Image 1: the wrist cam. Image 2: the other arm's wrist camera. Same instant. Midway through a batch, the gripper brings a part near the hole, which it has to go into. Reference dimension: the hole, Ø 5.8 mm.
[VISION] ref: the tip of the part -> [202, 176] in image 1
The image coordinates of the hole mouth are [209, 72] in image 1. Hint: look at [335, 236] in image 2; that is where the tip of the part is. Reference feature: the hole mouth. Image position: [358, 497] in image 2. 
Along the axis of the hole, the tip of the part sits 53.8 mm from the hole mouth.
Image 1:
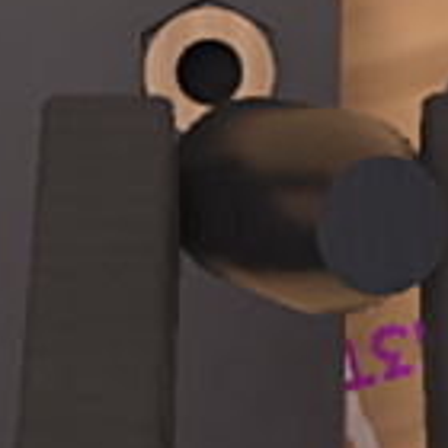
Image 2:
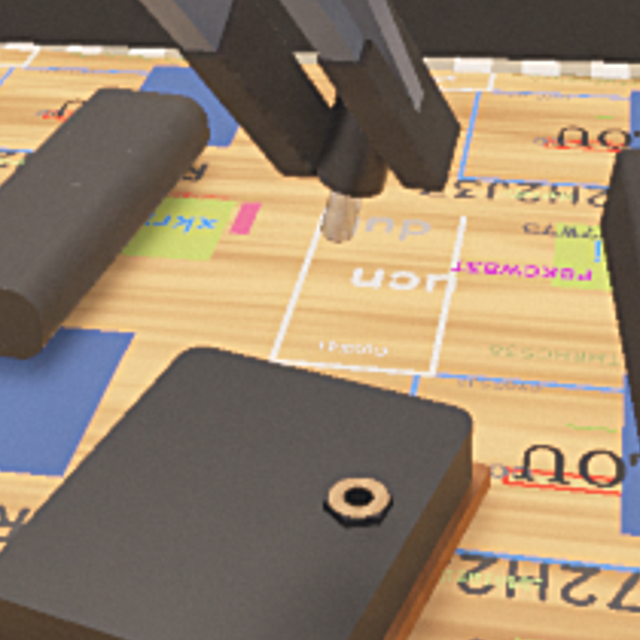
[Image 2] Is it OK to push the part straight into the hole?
No. Tilt the part's back end 14° to the left, pivoting on its tip. Move the part 3 mm to the right and 2 mm nearer to the camera. Then guide it straight in.
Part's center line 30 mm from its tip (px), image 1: [362, 220]
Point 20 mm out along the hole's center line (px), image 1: [224, 105]
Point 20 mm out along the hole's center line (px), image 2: [357, 408]
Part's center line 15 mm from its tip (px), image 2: [356, 158]
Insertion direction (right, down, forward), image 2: [0.03, 0.85, 0.52]
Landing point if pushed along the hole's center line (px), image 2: [341, 491]
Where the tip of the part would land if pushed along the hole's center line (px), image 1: [167, 70]
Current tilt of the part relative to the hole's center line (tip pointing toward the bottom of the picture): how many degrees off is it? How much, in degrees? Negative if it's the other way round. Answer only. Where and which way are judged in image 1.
5
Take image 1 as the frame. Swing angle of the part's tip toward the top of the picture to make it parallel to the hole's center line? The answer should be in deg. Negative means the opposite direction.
5
